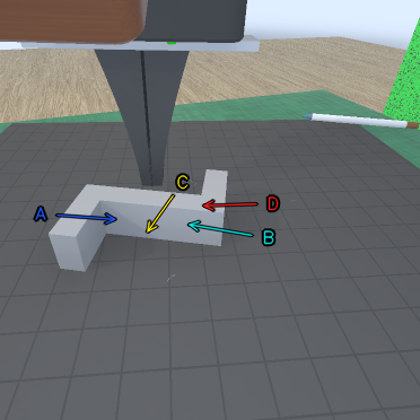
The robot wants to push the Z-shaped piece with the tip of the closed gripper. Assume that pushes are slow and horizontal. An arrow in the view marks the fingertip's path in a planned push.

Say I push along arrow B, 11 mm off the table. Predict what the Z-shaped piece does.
It slides along with almost no turn.
